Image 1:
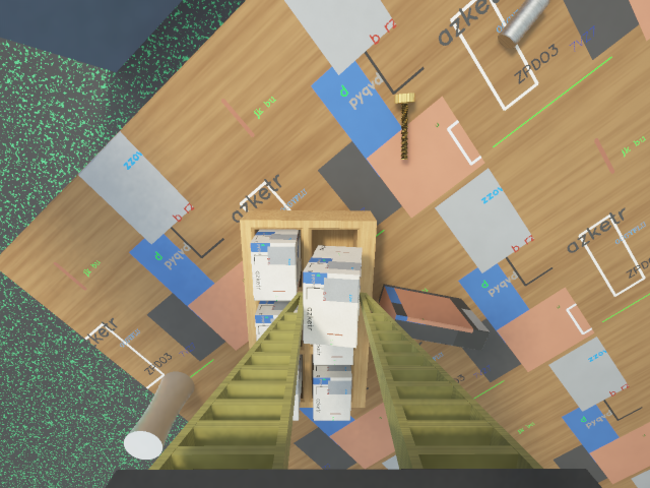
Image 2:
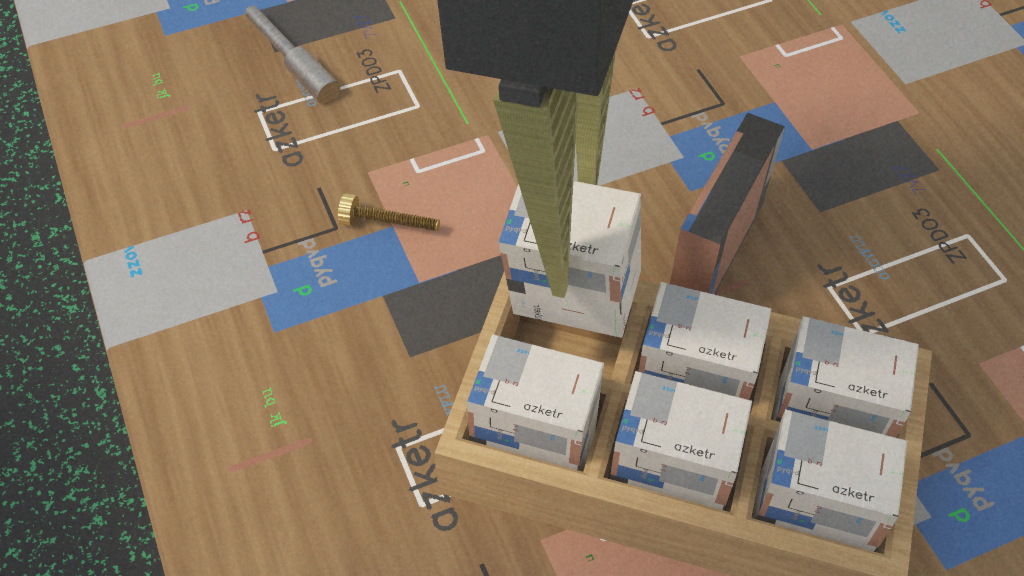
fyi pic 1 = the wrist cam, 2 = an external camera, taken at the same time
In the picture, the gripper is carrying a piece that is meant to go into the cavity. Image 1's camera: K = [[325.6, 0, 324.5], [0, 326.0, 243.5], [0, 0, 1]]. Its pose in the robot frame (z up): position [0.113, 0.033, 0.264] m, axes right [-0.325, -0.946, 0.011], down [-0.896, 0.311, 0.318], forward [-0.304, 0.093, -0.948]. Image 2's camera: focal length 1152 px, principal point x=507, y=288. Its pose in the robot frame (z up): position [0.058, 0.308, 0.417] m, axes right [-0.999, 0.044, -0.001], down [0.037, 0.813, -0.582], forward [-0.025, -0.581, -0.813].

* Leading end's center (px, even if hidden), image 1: x=339, y=275
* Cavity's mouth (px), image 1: x=333, y=260
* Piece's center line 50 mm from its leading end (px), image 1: x=331, y=307
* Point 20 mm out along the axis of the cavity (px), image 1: x=335, y=270
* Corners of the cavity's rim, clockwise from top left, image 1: x=311, y=230, x=358, y=230, x=355, y=288, x=311, y=288
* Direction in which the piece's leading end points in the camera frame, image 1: [0.13, -0.26, 0.96]
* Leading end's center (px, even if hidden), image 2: x=577, y=292
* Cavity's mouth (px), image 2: x=564, y=325
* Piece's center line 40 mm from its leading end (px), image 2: x=572, y=239
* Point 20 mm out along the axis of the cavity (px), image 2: x=566, y=296
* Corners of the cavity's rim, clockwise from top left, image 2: x=520, y=278, x=632, y=305, x=611, y=375, x=495, y=345
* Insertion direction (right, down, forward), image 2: [0.00, 0.58, 0.81]
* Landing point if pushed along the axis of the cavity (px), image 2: x=575, y=321
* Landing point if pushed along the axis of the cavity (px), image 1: x=337, y=264
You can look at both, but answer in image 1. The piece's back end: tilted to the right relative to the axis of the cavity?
No
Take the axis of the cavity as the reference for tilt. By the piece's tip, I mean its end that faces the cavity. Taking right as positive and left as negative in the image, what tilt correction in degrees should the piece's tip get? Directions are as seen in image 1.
-8°
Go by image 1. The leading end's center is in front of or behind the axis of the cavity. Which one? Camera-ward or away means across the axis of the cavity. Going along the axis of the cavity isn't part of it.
Behind
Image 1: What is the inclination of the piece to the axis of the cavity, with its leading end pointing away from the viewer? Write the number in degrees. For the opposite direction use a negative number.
5
